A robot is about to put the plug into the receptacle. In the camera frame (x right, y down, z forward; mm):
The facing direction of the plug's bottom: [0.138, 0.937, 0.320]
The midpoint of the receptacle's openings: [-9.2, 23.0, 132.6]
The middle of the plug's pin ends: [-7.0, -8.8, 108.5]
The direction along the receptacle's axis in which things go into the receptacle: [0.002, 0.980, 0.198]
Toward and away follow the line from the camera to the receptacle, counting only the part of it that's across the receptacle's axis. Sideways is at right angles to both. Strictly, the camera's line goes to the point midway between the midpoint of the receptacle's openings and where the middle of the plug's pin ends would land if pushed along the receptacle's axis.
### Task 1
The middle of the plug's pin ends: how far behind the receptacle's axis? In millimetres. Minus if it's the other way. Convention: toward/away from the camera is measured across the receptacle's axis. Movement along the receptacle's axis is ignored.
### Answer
-17
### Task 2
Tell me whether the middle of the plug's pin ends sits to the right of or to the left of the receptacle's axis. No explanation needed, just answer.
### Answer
right
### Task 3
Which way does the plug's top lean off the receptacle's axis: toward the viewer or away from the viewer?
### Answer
toward
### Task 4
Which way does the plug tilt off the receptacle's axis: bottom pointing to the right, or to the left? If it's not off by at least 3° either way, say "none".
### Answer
right
